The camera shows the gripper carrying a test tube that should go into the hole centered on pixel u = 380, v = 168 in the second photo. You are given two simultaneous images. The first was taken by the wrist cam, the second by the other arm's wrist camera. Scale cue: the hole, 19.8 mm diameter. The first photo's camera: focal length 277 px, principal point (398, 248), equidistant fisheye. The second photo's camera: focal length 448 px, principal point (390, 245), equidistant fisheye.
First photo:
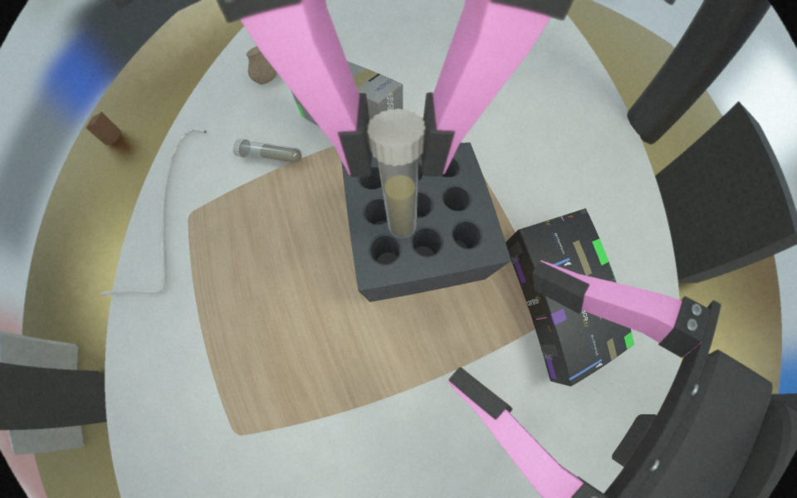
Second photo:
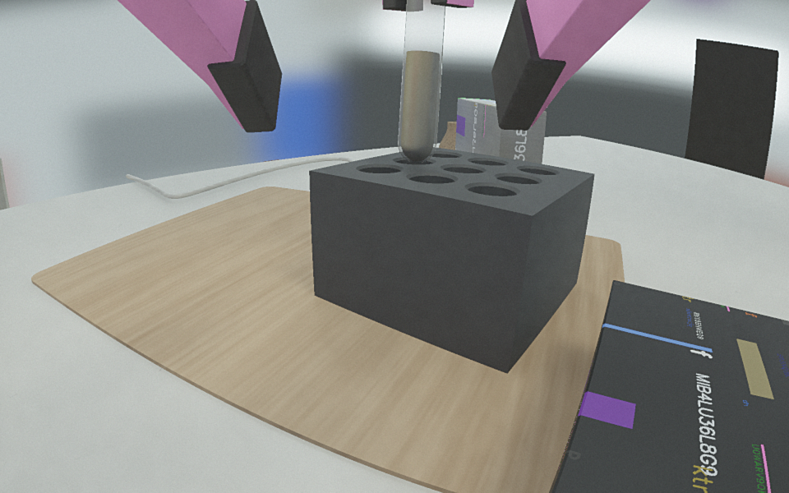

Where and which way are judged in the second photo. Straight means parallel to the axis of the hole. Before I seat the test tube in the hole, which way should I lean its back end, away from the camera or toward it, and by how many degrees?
Toward the camera, by 4 degrees.

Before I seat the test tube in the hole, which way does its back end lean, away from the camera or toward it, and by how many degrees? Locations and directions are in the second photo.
Away from the camera, by 4 degrees.

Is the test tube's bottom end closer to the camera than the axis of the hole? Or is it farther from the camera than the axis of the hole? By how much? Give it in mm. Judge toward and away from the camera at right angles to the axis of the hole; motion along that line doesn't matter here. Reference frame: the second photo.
0 mm

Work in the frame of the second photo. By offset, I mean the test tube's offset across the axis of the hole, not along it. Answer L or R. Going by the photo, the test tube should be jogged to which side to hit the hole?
L

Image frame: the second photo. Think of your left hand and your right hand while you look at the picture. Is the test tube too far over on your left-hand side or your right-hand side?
It's too far over on the right-hand side.
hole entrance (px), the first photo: (385, 249)
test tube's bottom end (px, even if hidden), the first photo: (402, 230)
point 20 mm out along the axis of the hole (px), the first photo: (382, 238)
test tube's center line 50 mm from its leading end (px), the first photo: (399, 187)
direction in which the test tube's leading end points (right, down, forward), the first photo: [0.04, 0.37, 0.93]
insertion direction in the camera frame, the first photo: [0.02, 0.30, 0.95]
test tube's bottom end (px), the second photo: (415, 162)
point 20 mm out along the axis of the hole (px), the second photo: (380, 125)
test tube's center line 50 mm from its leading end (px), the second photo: (423, 54)
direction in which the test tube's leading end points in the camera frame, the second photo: [-0.06, 0.95, 0.29]
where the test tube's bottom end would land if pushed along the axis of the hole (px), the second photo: (415, 169)
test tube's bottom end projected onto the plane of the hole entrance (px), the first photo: (402, 232)
